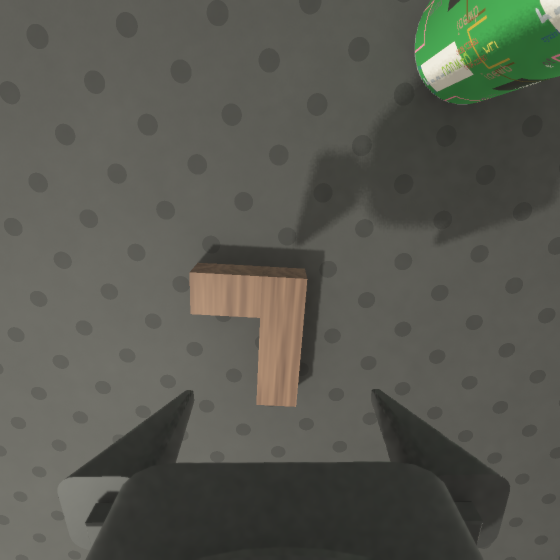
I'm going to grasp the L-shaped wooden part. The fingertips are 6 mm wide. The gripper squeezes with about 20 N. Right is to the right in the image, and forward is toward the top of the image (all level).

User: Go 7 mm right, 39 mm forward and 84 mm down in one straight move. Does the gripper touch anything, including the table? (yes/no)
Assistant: yes
